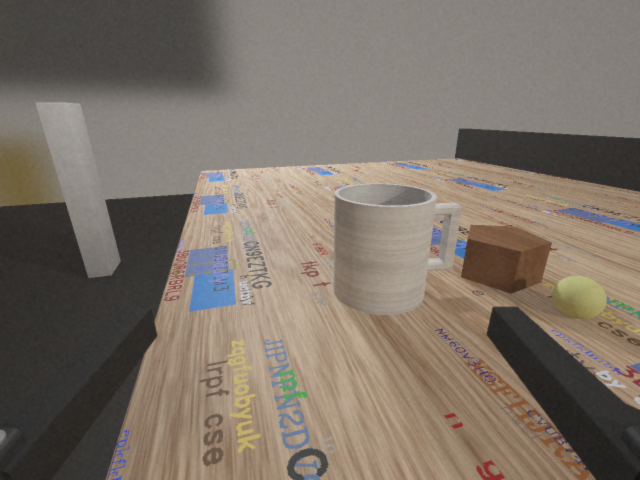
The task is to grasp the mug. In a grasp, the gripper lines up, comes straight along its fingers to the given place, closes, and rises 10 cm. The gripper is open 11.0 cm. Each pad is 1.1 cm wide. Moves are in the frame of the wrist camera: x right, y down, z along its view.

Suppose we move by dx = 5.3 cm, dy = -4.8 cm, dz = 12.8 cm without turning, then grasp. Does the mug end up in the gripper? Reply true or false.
false
